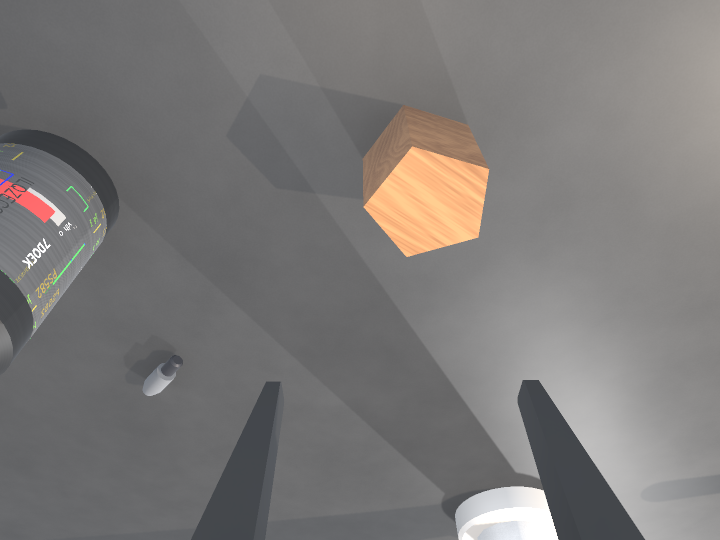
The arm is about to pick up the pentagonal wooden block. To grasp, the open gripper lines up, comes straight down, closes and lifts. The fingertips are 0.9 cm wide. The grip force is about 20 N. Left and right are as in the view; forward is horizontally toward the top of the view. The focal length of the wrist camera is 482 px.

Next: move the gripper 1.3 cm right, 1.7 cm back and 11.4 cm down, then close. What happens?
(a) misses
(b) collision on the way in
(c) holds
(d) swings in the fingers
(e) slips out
e

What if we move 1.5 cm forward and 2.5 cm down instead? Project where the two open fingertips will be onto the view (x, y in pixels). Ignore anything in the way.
(288, 284) and (507, 283)

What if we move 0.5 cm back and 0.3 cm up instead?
(284, 413) and (520, 411)
